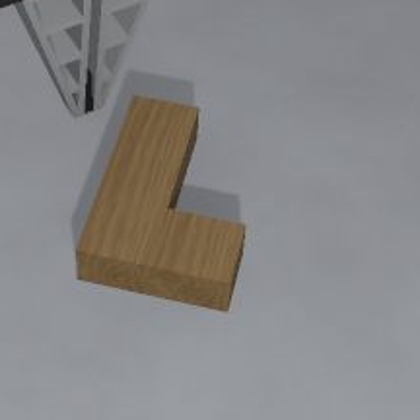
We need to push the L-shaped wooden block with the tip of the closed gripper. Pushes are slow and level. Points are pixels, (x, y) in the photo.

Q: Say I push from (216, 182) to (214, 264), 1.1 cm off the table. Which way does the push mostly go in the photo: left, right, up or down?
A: down

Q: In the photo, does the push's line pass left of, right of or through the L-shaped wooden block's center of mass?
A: Right of it

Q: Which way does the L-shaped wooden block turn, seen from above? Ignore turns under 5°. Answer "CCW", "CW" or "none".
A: CW
